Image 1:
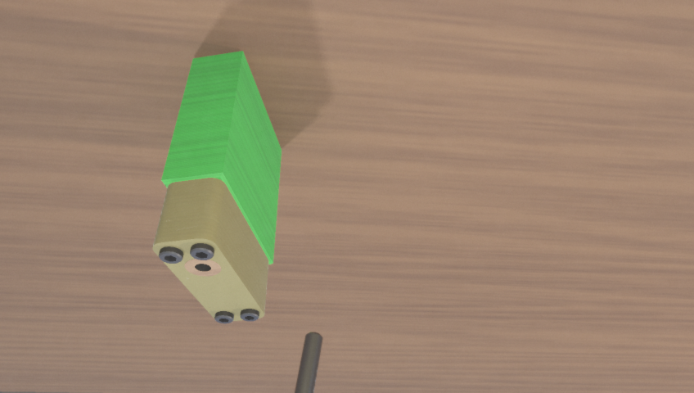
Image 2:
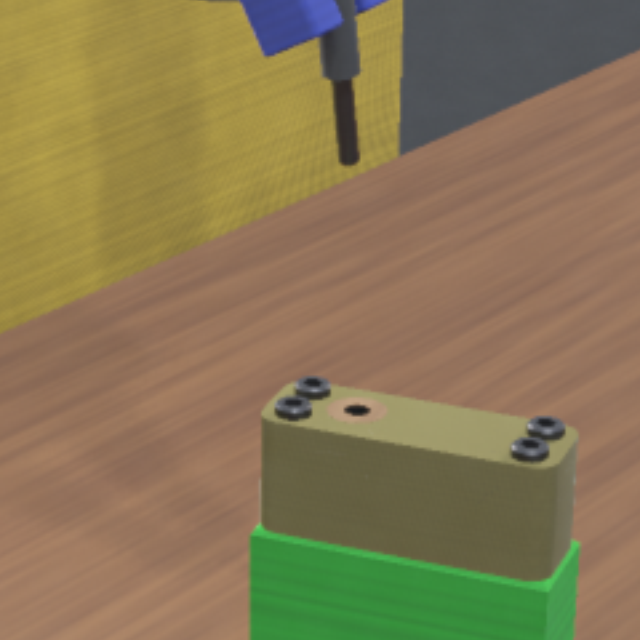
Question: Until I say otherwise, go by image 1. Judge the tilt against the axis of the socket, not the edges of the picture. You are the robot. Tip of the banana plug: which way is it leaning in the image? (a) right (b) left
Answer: a
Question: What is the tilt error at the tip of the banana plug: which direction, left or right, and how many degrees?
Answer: Right, 9°
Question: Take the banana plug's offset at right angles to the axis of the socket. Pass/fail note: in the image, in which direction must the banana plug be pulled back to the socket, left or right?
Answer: Left
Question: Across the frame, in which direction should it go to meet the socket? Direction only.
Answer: left
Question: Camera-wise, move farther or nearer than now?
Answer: Farther
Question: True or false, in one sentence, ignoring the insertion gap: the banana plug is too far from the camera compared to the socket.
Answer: False, it is not too far from the camera.
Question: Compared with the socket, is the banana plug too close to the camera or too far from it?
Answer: Too close
